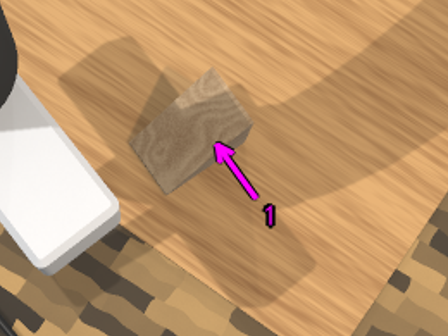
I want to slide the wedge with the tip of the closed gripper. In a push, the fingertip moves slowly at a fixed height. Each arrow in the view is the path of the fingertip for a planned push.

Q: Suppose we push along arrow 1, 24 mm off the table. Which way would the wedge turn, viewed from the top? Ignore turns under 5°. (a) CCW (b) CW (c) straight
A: c
